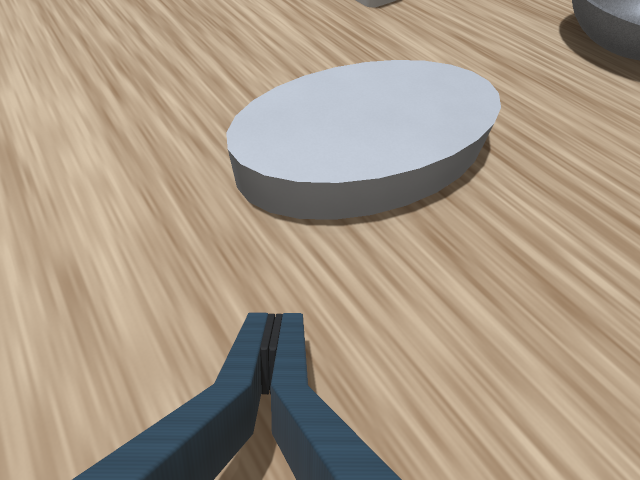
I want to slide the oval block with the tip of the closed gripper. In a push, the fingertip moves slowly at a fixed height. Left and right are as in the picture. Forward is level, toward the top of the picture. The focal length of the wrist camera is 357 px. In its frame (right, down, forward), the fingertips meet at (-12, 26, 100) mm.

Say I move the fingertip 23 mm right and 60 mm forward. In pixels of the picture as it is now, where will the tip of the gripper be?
(348, 180)

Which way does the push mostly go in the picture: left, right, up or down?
up

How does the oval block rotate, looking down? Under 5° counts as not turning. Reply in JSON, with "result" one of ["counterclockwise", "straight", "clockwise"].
{"result": "straight"}

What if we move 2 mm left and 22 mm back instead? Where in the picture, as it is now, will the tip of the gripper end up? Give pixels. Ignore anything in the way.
(262, 422)
